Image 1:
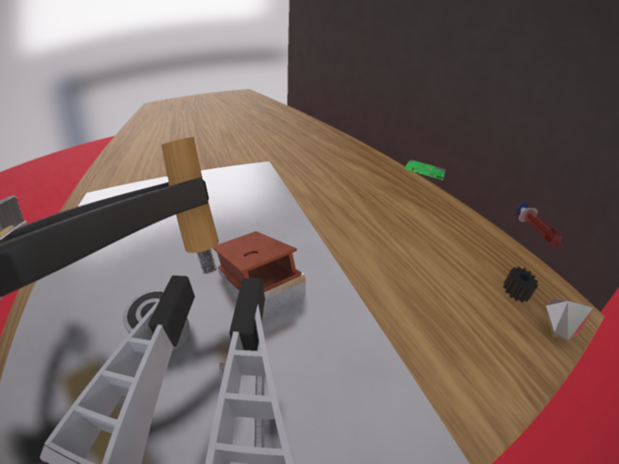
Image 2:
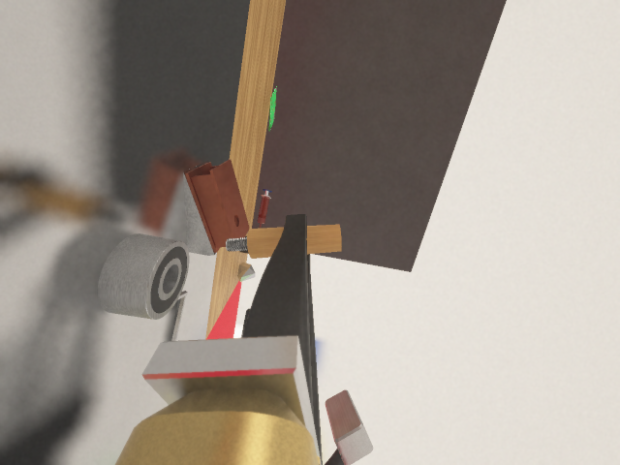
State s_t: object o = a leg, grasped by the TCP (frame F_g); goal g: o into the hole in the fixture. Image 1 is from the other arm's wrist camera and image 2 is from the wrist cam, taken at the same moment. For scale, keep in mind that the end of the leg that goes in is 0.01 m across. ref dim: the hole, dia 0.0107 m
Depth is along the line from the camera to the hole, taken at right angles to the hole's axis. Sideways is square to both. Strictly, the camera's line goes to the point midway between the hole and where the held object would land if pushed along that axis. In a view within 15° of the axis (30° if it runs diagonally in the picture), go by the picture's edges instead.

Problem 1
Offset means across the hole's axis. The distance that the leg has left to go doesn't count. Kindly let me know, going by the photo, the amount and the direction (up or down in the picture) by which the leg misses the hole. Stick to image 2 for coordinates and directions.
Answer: Down, 19.0 mm
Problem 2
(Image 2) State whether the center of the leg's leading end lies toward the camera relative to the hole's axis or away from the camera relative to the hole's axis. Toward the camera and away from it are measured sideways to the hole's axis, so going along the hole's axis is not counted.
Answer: Toward
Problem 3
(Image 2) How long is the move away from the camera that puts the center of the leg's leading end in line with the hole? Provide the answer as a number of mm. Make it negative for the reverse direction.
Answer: 27.1
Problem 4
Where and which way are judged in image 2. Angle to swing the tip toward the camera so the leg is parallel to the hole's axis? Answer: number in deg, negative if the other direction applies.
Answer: -1
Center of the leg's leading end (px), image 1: [209, 270]
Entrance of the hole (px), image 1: [250, 253]
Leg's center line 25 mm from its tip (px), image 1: [199, 235]
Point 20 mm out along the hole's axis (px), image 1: [244, 227]
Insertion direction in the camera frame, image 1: [0.16, 0.93, 0.32]
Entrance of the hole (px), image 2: [236, 220]
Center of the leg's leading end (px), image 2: [228, 245]
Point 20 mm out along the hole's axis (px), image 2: [259, 218]
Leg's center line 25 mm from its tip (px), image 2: [260, 243]
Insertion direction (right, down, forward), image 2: [-0.99, 0.10, 0.06]
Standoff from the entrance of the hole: 1.5 mm
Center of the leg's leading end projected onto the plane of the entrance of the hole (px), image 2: [226, 245]
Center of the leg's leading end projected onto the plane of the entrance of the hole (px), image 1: [210, 272]
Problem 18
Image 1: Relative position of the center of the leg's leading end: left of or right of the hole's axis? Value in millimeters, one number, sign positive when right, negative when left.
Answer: -30.2
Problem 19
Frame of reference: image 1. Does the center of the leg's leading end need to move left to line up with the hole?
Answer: No
